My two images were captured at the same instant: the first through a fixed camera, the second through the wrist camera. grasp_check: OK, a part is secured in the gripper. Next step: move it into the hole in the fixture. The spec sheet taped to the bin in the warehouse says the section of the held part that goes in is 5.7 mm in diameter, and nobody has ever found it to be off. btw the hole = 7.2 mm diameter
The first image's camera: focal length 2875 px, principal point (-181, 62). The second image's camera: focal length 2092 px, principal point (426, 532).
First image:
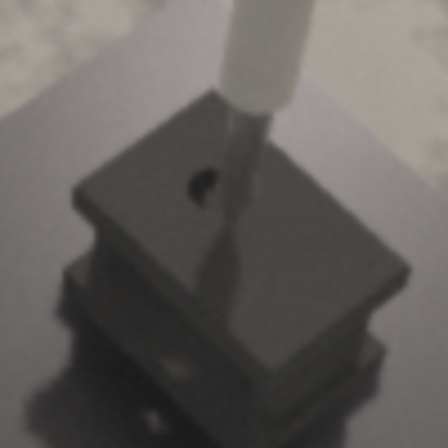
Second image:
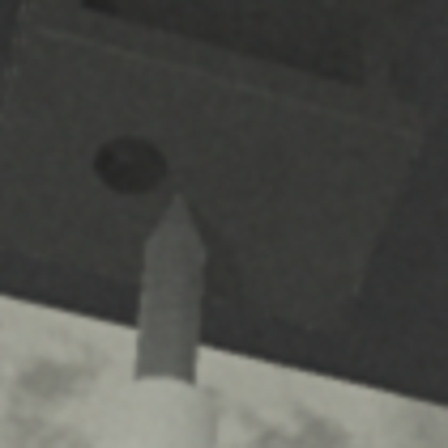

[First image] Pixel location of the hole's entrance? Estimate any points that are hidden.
(213, 189)
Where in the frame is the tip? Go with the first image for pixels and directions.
(229, 223)
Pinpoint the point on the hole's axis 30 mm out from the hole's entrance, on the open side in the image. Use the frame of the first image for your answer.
(237, 63)
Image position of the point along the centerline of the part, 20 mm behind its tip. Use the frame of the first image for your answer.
(246, 141)
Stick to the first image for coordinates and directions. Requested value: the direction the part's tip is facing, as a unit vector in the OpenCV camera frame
[0.00, 0.59, 0.80]
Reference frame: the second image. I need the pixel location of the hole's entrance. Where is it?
(130, 166)
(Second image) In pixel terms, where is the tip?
(179, 199)
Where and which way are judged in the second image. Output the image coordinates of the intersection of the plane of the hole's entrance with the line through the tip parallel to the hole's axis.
(179, 198)
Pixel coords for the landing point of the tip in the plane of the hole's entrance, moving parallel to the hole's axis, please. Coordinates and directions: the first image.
(229, 224)
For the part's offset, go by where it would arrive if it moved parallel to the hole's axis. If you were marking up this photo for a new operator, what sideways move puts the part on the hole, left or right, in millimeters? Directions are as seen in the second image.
Left, 5.1 mm
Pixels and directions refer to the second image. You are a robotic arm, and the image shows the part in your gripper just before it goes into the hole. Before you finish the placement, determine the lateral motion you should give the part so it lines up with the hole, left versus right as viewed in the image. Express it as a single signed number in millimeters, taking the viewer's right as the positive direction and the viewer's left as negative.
-5.1 mm
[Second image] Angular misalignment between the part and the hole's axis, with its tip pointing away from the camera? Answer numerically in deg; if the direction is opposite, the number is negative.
0
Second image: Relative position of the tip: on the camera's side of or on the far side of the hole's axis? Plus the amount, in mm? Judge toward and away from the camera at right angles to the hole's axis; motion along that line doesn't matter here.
3.3 mm to the far side
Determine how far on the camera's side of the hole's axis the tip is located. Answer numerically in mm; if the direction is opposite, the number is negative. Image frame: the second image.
-3.3
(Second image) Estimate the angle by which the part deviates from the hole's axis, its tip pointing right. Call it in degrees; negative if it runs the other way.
0
